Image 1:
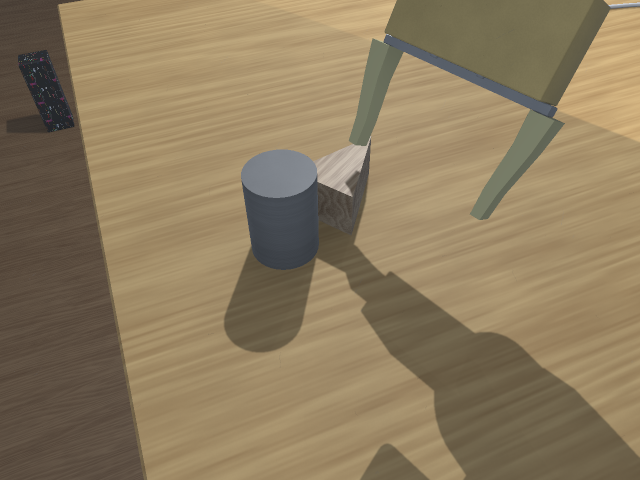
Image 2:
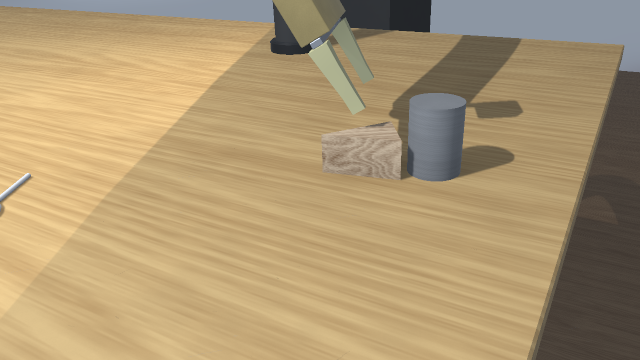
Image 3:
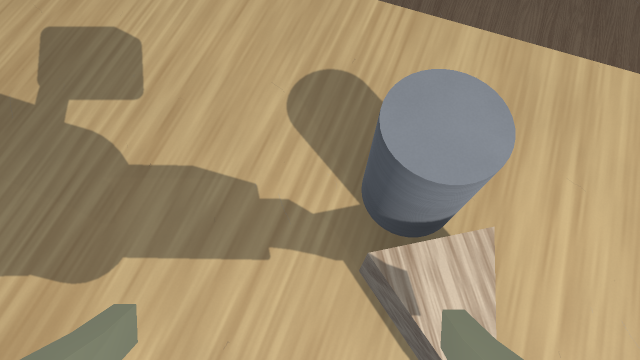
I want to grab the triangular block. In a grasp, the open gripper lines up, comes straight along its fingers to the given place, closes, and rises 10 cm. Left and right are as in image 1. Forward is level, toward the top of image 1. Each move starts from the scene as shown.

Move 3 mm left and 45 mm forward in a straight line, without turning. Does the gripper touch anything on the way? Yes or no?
No

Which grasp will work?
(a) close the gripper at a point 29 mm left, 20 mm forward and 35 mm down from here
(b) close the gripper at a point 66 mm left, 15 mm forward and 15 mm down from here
(a)

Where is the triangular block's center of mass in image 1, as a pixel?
[338, 186]
